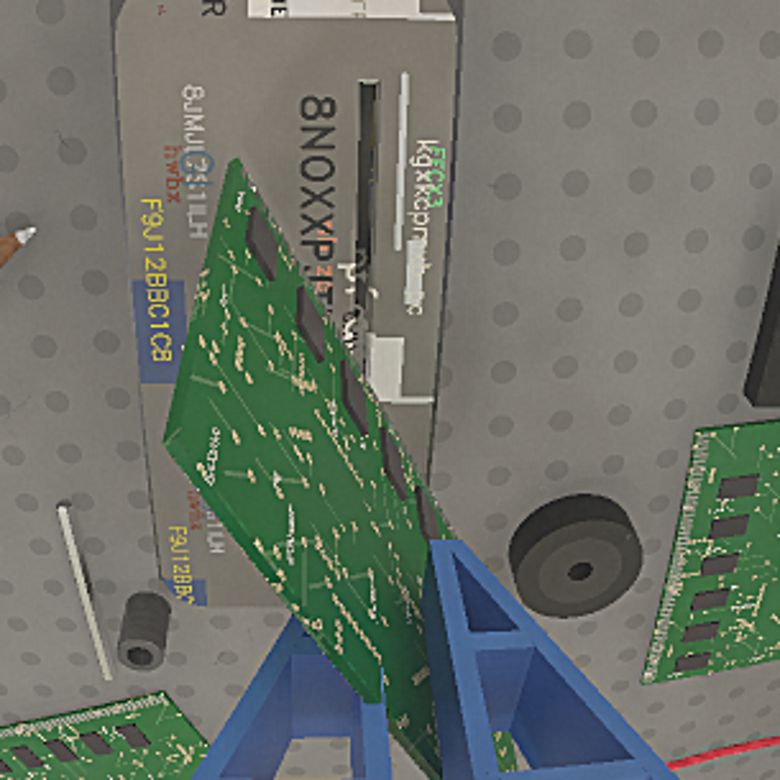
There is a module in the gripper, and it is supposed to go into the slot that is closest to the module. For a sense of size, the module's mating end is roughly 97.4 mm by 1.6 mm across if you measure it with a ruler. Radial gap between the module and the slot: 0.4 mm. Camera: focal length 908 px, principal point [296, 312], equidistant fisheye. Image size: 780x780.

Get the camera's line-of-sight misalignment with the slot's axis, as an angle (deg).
30°

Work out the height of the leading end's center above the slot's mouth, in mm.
2 mm

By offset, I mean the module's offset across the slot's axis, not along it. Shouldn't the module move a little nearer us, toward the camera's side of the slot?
Yes

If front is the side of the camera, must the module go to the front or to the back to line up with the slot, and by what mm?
To the front, 5 mm.

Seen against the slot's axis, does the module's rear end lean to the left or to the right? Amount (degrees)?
Left, 1°

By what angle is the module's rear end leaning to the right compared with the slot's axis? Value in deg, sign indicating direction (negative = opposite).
-1

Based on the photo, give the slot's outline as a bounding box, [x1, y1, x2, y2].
[344, 95, 375, 579]

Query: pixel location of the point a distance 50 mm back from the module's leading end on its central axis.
[398, 627]

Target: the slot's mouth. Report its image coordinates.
[359, 373]

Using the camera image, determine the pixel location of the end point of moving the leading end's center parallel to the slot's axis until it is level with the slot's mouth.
[375, 396]

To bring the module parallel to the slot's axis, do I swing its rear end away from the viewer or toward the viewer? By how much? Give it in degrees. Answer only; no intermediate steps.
Toward, 2°

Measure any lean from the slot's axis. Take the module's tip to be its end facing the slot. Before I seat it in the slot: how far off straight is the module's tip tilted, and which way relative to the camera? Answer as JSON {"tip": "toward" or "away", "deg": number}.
{"tip": "toward", "deg": 2}

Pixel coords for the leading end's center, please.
[376, 403]

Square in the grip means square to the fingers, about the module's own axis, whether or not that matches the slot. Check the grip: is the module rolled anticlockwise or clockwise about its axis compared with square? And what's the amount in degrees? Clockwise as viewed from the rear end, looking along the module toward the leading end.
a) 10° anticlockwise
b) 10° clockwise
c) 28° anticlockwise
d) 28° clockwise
c

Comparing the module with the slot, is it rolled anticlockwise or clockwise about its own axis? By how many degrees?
Anticlockwise, 28°

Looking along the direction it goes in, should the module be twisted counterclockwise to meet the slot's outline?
No.
